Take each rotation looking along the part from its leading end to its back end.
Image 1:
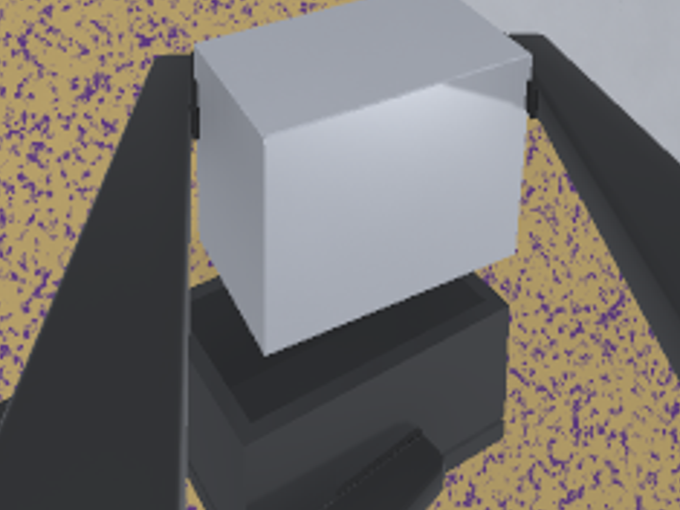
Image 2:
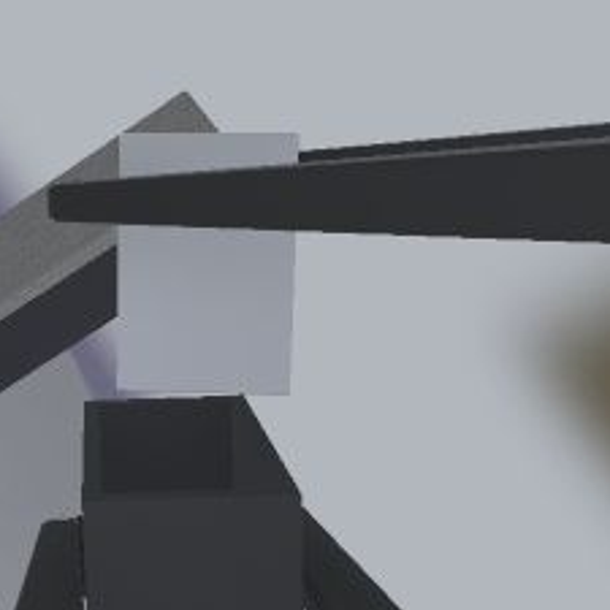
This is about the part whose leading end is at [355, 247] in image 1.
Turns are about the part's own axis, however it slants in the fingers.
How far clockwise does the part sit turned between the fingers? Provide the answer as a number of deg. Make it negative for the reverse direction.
22.4
